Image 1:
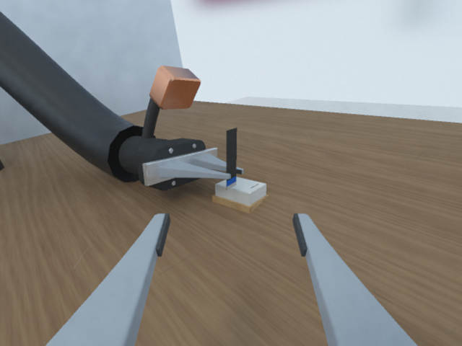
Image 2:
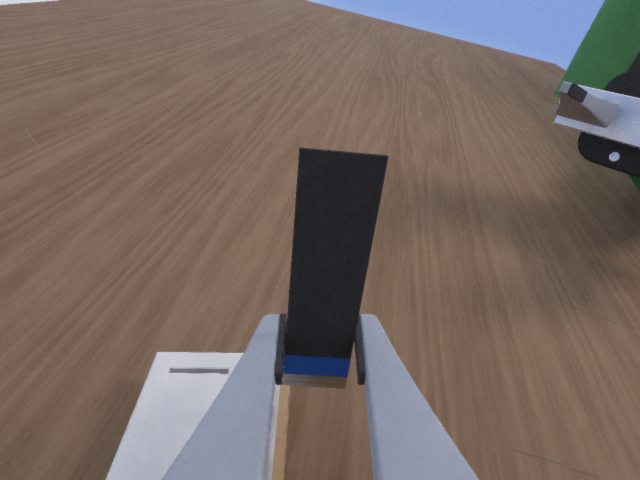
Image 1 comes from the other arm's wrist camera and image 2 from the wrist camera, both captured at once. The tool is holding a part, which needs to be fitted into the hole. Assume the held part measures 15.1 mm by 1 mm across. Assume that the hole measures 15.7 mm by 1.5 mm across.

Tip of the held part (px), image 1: (231, 187)
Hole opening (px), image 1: (254, 185)
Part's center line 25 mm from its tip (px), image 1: (231, 163)
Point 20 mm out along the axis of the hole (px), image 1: (255, 167)
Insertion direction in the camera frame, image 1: [0.01, 0.96, 0.29]
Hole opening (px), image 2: (198, 370)
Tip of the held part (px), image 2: (314, 385)
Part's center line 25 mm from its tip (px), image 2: (324, 305)
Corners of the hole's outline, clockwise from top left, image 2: (169, 367), (229, 368), (228, 373), (168, 372)
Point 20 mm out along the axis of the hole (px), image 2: (186, 316)
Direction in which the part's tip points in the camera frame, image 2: [-0.09, 0.85, 0.51]
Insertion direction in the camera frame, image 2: [-0.02, 0.82, 0.57]
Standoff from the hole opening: 5.7 mm
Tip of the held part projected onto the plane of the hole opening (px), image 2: (313, 399)
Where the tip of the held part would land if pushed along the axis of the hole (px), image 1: (231, 192)
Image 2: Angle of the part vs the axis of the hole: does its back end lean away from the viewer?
Yes
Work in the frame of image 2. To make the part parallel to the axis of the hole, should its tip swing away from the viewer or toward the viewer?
Away
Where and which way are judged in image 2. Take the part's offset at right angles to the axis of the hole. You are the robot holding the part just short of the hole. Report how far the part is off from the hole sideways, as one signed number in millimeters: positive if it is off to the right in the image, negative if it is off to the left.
+28.0 mm
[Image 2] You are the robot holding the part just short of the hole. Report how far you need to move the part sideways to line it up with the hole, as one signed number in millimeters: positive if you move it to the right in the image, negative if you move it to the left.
-28.0 mm
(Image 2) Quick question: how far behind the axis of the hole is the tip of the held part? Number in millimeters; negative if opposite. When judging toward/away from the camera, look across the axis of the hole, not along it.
-14.5
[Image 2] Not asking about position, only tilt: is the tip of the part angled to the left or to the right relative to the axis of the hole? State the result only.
Left
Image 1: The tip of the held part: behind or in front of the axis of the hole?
In front
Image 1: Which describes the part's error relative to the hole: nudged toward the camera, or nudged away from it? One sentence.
It's nudged toward the camera.
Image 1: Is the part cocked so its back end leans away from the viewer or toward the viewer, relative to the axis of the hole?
Toward
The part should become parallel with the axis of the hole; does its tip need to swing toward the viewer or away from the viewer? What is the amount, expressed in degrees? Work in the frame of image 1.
6 deg toward
